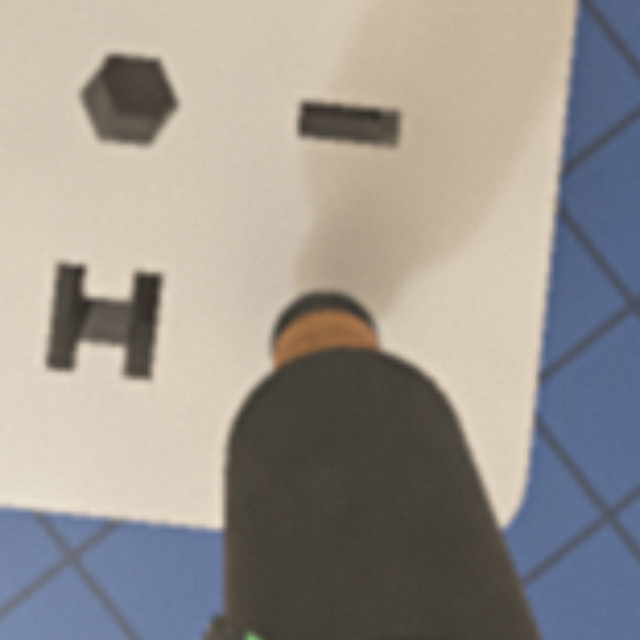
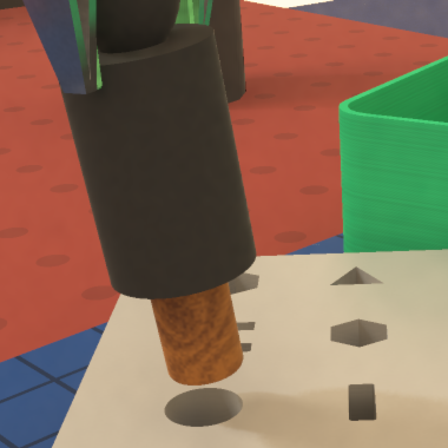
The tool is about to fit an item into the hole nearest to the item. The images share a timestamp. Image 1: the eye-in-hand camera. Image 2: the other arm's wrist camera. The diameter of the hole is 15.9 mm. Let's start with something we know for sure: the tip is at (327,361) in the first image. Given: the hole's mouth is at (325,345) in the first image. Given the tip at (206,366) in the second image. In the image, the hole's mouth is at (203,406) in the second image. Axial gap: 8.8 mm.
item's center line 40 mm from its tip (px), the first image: (365,573)
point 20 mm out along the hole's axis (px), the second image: (194,317)
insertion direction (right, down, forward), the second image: [0.04, 0.91, 0.42]
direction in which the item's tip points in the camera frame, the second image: [0.15, 0.89, 0.44]
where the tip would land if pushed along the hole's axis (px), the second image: (210,405)
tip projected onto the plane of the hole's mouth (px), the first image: (322,336)
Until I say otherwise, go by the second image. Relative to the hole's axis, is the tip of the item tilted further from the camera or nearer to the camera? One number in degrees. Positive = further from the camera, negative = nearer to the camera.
0.7
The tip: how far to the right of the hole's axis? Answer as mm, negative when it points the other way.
1.3
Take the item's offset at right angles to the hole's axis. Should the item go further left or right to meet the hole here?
left
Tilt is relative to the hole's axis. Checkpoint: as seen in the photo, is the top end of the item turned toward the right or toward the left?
left
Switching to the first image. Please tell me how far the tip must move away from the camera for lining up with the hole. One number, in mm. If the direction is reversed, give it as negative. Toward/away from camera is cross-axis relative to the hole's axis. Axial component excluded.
1.3
